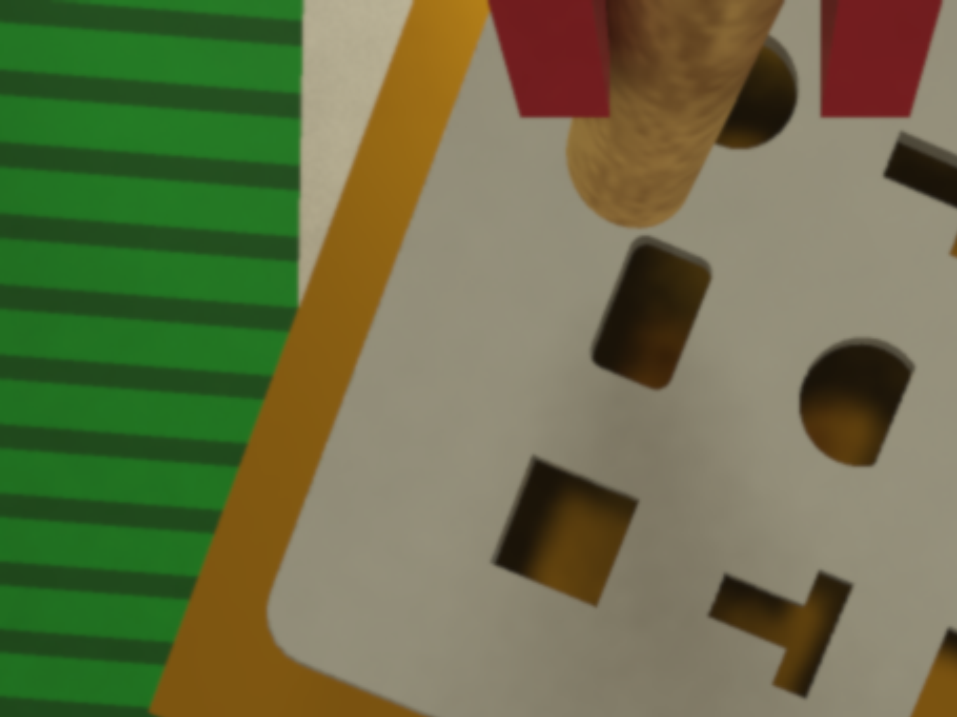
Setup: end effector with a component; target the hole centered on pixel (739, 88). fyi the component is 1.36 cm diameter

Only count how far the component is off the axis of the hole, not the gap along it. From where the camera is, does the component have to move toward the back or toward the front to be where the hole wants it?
back
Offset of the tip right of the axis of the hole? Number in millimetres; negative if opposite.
-12.4
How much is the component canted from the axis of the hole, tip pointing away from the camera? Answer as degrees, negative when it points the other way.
1
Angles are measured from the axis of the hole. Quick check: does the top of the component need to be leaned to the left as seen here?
Yes.
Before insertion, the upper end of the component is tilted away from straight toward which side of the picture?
Right
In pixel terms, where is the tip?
(631, 160)
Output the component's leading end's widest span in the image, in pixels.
141 px
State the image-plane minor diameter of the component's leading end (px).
123 px
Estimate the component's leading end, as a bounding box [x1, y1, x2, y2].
[566, 92, 694, 228]
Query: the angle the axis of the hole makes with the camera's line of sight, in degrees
28 degrees
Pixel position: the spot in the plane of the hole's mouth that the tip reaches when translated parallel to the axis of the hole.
(641, 232)
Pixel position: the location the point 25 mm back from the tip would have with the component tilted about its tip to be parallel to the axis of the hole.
(608, 13)
